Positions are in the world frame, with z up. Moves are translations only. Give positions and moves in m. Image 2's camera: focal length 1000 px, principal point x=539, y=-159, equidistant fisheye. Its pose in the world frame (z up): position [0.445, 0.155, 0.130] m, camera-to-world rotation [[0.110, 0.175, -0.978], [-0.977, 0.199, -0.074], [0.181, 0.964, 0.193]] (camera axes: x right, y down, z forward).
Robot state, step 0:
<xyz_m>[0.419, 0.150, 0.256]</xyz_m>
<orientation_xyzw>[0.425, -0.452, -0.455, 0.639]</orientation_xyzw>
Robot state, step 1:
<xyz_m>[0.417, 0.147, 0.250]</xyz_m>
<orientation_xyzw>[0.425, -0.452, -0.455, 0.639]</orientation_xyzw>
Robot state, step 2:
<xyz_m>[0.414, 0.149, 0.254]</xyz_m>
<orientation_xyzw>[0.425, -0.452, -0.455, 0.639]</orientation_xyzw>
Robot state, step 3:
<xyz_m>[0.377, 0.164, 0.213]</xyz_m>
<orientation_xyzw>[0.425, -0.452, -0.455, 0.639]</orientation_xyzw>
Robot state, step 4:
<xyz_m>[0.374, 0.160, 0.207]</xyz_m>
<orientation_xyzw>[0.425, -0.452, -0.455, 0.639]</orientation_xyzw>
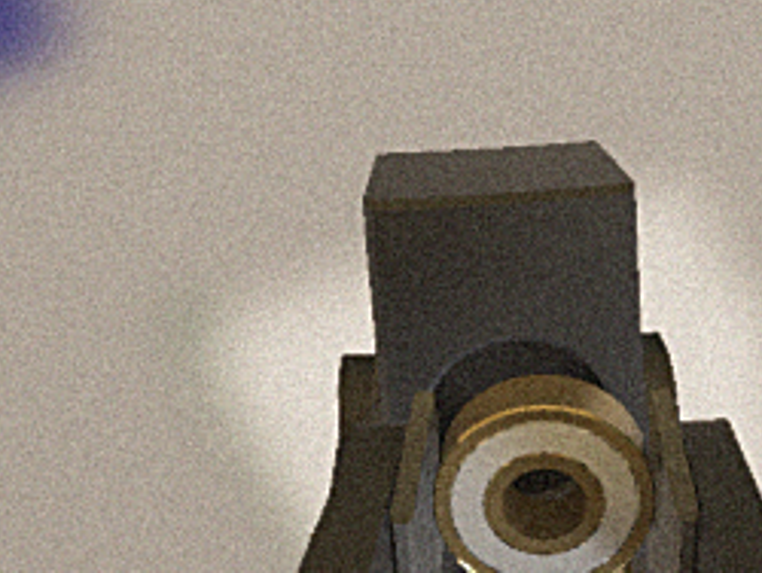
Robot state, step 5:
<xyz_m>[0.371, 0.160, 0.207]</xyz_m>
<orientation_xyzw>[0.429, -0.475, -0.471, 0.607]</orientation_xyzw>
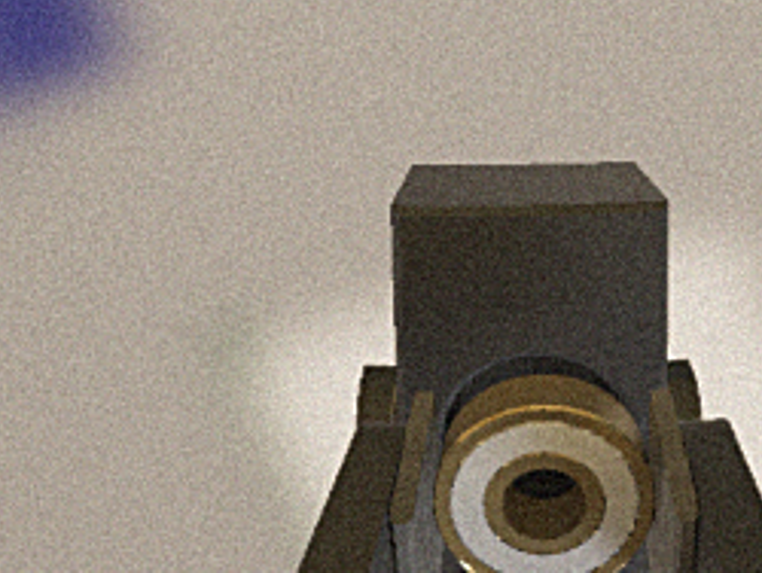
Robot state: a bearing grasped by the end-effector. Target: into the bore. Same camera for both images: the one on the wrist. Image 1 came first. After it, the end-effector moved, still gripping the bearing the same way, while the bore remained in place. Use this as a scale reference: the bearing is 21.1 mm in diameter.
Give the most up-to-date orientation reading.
[0.429, -0.475, -0.471, 0.607]
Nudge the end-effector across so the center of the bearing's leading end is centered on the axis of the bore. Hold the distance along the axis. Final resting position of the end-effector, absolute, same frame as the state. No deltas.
[0.372, 0.161, 0.209]
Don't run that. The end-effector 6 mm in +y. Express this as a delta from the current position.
[0.000, 0.006, 0.000]
